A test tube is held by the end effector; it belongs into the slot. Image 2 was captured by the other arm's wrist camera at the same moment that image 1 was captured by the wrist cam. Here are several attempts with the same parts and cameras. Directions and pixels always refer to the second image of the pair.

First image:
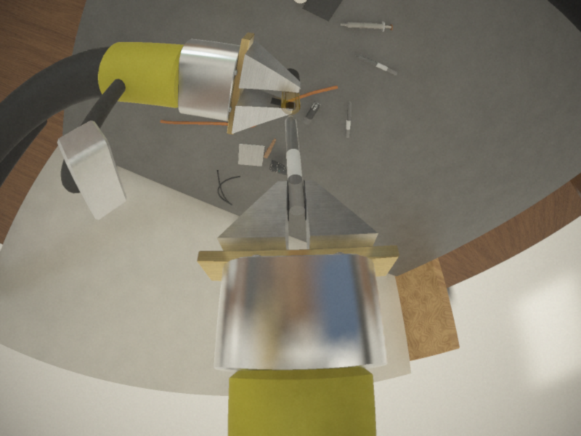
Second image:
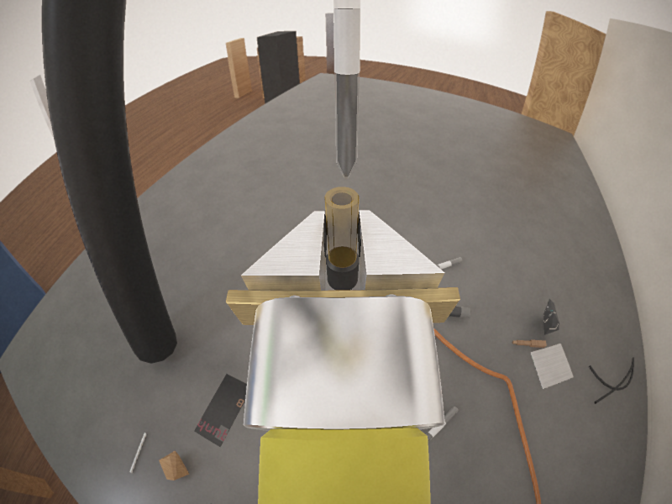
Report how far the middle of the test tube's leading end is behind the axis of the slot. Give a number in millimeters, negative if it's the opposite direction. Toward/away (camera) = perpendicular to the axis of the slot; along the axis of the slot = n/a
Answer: 0.0
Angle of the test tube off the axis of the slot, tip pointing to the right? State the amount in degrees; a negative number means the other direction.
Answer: -0.5
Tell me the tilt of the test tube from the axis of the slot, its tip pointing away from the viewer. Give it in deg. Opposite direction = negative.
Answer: -2.0
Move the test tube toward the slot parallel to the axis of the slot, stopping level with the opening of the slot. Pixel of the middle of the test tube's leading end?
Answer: (346, 197)
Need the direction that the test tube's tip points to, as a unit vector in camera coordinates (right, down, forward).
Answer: [0.01, 0.67, 0.74]

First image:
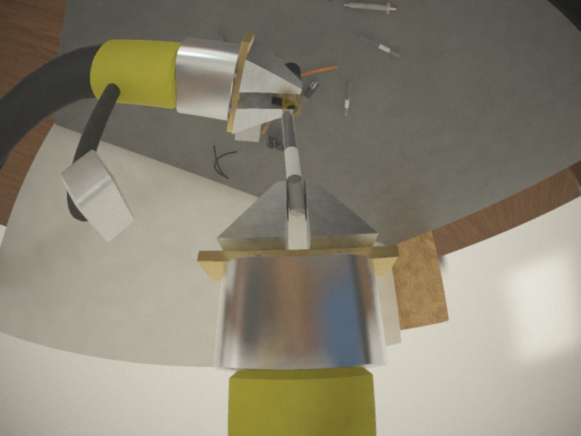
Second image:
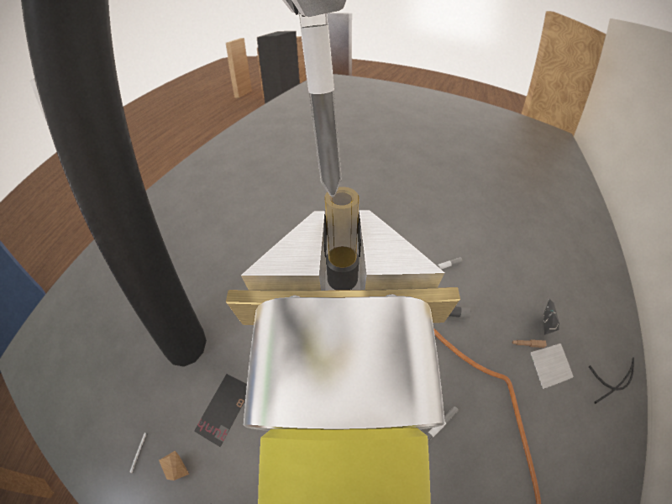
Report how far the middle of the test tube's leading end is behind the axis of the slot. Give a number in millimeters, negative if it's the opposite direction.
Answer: -5.6
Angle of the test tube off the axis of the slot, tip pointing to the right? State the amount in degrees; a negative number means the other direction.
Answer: +3.3
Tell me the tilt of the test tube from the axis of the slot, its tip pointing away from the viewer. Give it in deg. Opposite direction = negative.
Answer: -2.8
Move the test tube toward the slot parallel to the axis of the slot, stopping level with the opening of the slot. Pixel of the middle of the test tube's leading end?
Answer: (333, 205)
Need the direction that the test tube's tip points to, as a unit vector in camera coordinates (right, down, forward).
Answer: [0.08, 0.68, 0.73]

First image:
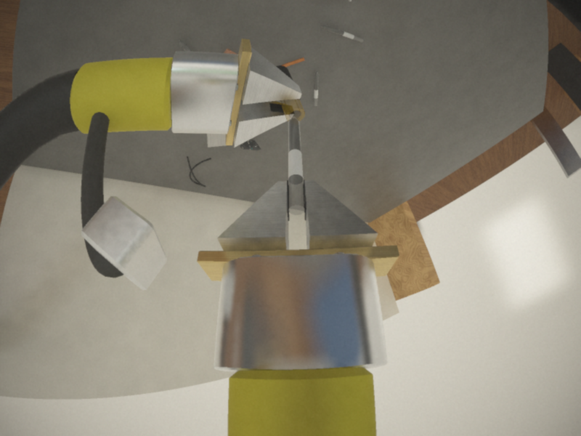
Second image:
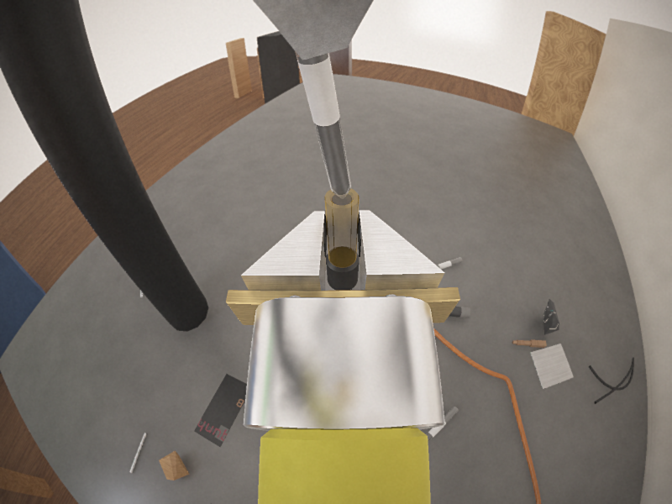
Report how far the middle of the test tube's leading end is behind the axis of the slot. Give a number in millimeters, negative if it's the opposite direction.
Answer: -1.9
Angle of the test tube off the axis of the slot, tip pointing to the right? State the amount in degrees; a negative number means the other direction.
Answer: +6.4
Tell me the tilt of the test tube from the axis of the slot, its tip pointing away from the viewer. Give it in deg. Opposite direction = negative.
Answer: +15.3
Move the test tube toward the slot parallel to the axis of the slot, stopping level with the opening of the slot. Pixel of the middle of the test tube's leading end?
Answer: (342, 200)
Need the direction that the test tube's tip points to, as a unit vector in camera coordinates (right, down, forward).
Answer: [0.13, 0.41, 0.90]
